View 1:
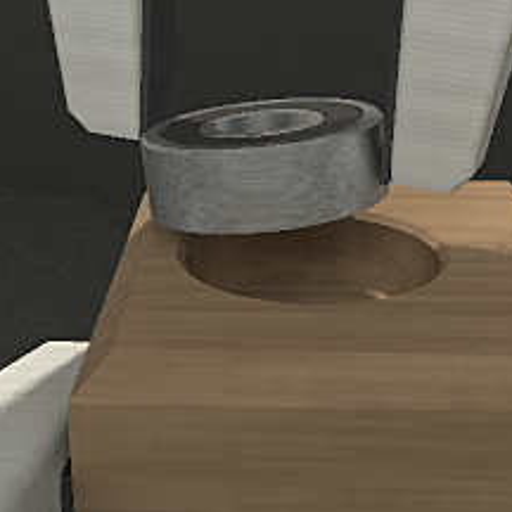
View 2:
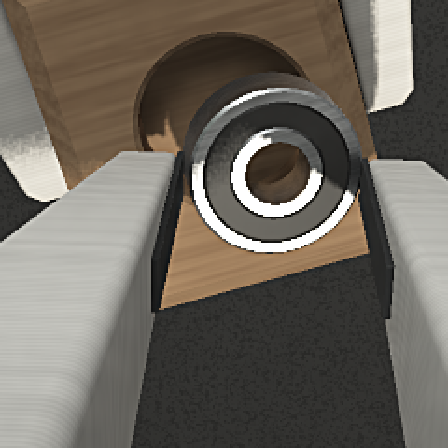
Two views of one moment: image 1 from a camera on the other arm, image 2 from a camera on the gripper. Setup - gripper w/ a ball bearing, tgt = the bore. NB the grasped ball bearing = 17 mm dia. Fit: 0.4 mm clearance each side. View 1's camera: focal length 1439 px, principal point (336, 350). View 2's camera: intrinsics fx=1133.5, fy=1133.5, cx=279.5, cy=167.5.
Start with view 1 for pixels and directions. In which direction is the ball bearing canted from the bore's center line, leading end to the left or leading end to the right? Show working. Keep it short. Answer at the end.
Leading end at (269, 199)
10 mm back along its center line: (254, 58)
If it were straight, that would be at (270, 60)
The difference has a component of 16.4 px to the left
At about 14.64 px/mm, that's 16.4 / 14.64 = 1.1 mm
Its rear end leans asin(1.1 / 10) = 6° that way, so its leading end points to the right
Final answer: Right
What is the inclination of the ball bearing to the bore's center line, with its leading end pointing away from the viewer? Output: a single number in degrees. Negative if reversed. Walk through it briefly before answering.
Leading end at (269, 199)
10 mm back along its center line: (254, 58)
If it were straight, that would be at (270, 60)
The difference has a component of 2.8 px away from the viewer
At about 3.49 px/mm, that's 2.8 / 3.49 = 0.8 mm
Its rear end leans asin(0.8 / 10) = 5° that way, so its leading end points toward the viewer
Final answer: -5
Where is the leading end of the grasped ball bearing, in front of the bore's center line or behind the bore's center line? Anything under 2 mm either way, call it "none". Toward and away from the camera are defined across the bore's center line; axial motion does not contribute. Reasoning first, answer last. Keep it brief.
View 1: leading end at (269, 199), bore at (313, 251)
View 2: leading end at (266, 153), bore at (226, 124)
Let g be the gap along the axis, d the offset away from view 1's camera, and s the offset to the right in view 1
s ≈ -3.1 mm
In view 1 it looks 3.6 mm out along the axis: 0.93 g + 0.36 d + 0.01 s = 3.6
In view 2 it looks 3.3 mm out along the axis: 0.28 g + 0.94 d + 0.21 s = 3.3
Solving: g = 2.6 mm, d = 3.4 mm
Final answer: Behind
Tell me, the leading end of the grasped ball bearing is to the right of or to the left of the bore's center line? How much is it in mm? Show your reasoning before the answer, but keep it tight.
Leading end at (269, 199), bore at (313, 251)
Gap along the axis ≈ 2.6 mm
Pushed straight in, it lands at (269, 233)
Its miss has a component of 43.4 px to the left
Scale that way ≈ 14.14 px/mm
Offset = 43.4 / 14.14 = 3.1 mm
Final answer: Left, 3.1 mm
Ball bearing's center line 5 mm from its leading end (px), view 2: (276, 171)
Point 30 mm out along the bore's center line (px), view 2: (235, 234)
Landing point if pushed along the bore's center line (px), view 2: (265, 146)
